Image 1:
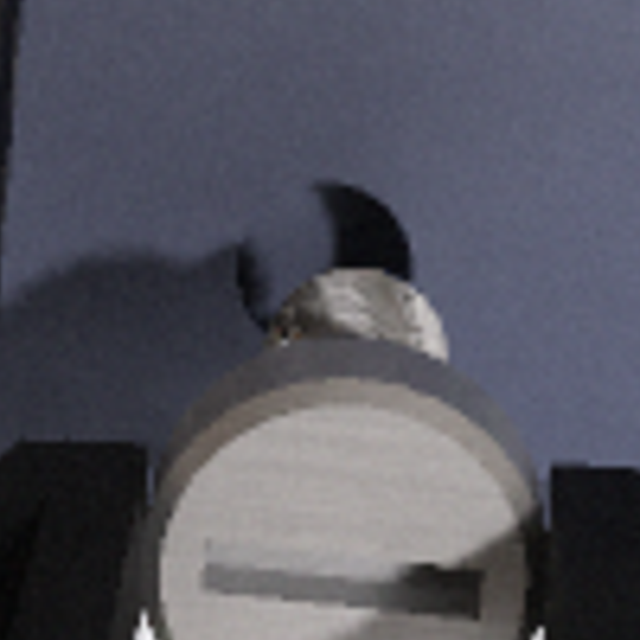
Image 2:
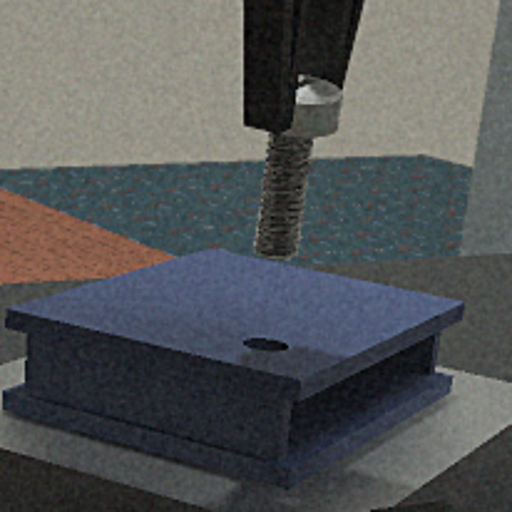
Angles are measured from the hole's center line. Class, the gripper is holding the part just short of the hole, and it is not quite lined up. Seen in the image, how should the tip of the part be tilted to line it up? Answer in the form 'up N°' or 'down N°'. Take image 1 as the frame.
down 4°

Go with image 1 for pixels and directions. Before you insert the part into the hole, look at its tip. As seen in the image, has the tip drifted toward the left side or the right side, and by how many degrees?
The right side, 8 degrees
